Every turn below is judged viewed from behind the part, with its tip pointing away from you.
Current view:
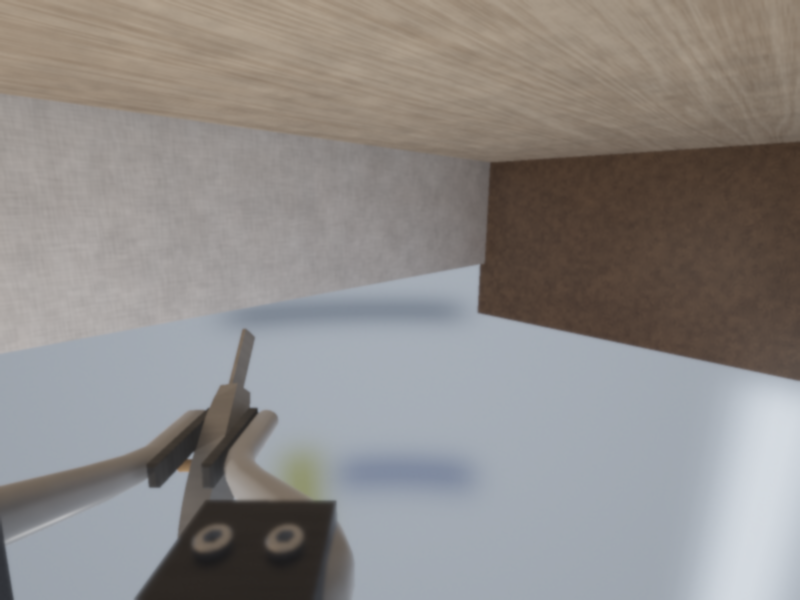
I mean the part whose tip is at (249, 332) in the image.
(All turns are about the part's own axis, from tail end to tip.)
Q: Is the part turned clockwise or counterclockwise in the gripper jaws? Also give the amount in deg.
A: counterclockwise, 14°
